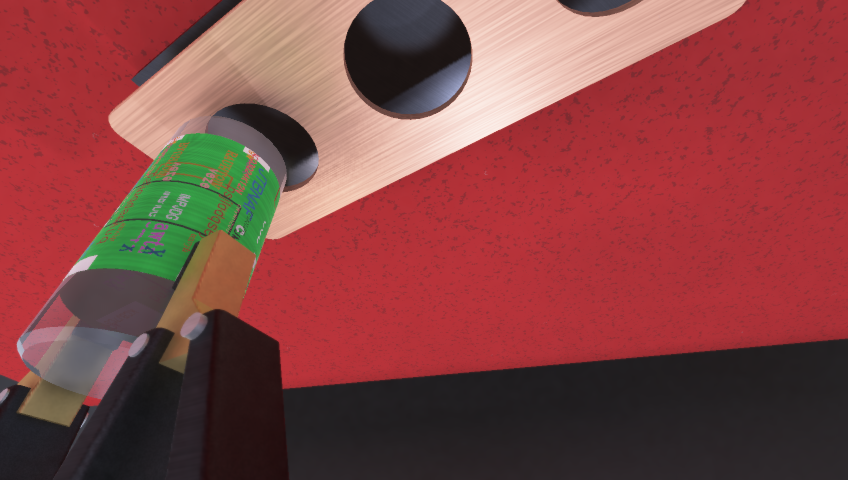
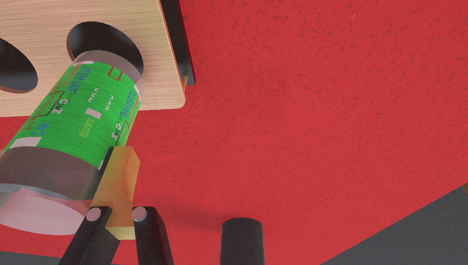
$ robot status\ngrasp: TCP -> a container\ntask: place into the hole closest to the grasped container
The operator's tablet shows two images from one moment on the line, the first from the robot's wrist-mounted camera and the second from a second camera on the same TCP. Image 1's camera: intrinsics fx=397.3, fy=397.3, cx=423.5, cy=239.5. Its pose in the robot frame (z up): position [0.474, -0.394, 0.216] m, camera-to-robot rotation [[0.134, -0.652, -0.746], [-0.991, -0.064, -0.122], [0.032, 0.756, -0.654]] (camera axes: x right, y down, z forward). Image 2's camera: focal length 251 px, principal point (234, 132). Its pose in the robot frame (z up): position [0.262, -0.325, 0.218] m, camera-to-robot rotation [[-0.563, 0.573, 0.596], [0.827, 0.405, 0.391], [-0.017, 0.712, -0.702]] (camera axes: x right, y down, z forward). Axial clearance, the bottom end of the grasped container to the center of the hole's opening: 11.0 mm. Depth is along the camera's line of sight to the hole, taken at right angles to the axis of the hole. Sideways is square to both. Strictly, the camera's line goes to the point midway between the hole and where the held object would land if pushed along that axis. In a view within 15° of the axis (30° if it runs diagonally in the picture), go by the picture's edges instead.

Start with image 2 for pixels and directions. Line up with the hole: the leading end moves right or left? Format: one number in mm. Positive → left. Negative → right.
8.3

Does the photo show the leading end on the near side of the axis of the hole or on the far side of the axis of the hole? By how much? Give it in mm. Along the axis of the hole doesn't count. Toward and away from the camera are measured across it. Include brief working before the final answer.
Image 2: leading end at (111, 79), hole at (106, 58)
Image 1: leading end at (233, 160), hole at (263, 152)
Let g be the gap along the axis, d the offset away from image 2's camera, and s the offset to the right in image 2
s ≈ 8.3 mm
In image 2 it looks 8.5 mm out along the axis: 0.63 g + 0.78 d - 0.03 s = 8.5
In image 1 it looks 7.1 mm out along the axis: 0.65 g - 0.73 d + 0.19 s = 7.1
Solving: g = 11.1 mm, d = 2.3 mm
=> Far side, 2.3 mm

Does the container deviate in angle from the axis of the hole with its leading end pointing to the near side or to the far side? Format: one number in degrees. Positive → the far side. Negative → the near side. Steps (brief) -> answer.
Leading end at (111, 79)
50 mm back along its center line: (74, 144)
If it were straight, that would be at (71, 142)
The difference has a component of 1.0 px to the far side
At about 1.32 px/mm, that's 1.0 / 1.32 = 0.8 mm
Its back end leans asin(0.8 / 50) = 1° that way, so its leading end points to the near side
=> -1

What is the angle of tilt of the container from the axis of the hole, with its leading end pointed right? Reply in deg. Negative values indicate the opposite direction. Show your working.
Leading end at (111, 79)
50 mm back along its center line: (74, 144)
If it were straight, that would be at (71, 142)
The difference has a component of 4.8 px right
At about 2.51 px/mm, that's 4.8 / 2.51 = 1.9 mm
Its back end leans asin(1.9 / 50) = 2° that way, so its leading end points left
=> -2
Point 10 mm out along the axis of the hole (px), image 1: (257, 168)
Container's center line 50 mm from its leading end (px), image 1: (178, 264)
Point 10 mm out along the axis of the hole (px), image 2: (99, 67)
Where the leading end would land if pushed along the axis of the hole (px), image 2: (117, 69)
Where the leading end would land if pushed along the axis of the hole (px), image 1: (241, 143)
